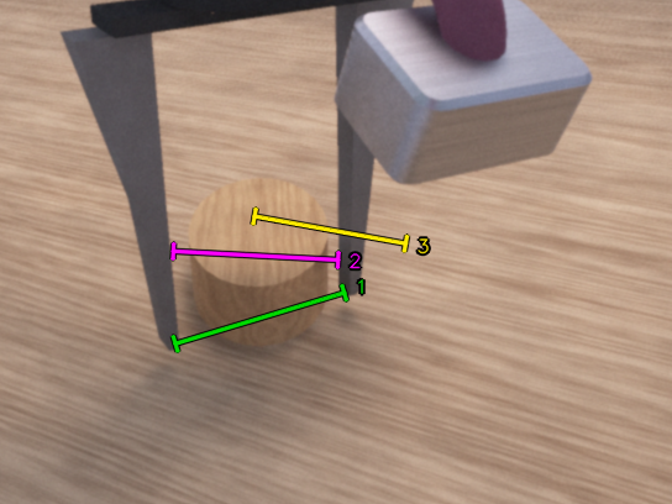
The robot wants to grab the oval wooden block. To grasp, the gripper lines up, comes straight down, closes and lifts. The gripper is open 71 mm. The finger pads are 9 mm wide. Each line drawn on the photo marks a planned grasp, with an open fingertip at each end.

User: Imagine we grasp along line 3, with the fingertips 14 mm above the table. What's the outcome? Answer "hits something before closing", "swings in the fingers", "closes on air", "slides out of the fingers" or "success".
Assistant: hits something before closing
